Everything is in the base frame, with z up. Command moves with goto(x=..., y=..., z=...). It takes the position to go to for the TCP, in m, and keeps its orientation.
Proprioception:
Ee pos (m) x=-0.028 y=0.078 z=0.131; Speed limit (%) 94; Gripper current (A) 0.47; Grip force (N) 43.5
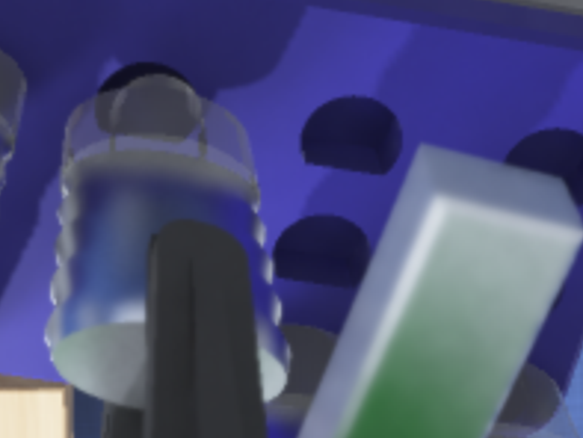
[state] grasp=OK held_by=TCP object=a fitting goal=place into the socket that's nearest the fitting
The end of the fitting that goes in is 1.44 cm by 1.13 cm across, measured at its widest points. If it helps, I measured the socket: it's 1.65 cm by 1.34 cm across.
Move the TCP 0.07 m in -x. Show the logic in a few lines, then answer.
Now at x=-0.028 y=0.078 z=0.131
Move by x=-0.070 y=0.000 z=0.000
x: -0.028 - 0.070 = -0.098
y: 0.078 + 0.000 = 0.078
z: 0.131 + 0.000 = 0.131
=> goto(x=-0.098, y=0.078, z=0.131)
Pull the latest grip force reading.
43.5 N
